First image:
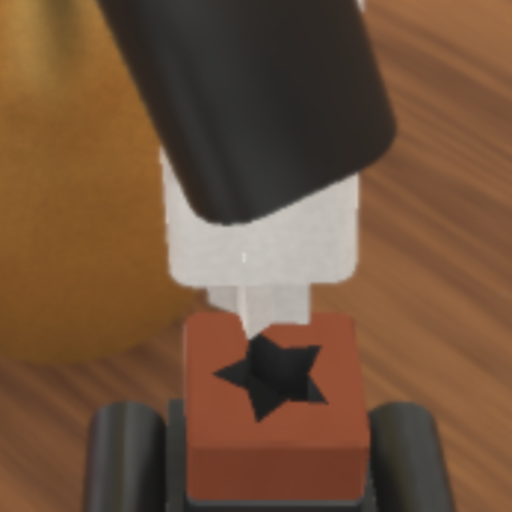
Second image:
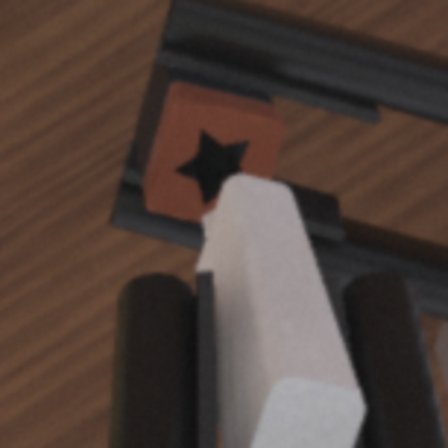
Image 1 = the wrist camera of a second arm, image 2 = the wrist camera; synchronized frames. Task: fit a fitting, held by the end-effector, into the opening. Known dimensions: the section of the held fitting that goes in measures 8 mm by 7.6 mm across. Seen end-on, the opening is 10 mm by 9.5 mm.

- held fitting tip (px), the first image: (262, 302)
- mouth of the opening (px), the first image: (274, 373)
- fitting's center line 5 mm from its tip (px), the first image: (261, 254)
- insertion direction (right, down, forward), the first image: [0.00, 0.83, 0.56]
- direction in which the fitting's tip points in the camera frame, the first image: [0.05, 0.83, 0.55]
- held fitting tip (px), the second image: (239, 213)
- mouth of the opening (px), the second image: (216, 167)
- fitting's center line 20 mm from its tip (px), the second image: (259, 299)
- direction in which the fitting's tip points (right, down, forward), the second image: [-0.08, -0.19, 0.98]
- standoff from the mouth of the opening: 10.3 mm
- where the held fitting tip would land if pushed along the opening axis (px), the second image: (227, 181)
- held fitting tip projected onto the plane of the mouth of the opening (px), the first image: (258, 391)

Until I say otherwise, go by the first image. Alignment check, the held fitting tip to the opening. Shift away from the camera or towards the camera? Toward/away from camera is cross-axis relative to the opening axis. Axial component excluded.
away

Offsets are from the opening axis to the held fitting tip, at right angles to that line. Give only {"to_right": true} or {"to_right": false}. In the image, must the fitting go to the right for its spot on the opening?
{"to_right": true}

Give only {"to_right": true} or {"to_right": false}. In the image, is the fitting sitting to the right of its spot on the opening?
{"to_right": false}

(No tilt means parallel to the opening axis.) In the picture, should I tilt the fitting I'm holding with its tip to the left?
Yes

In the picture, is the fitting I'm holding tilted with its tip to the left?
No
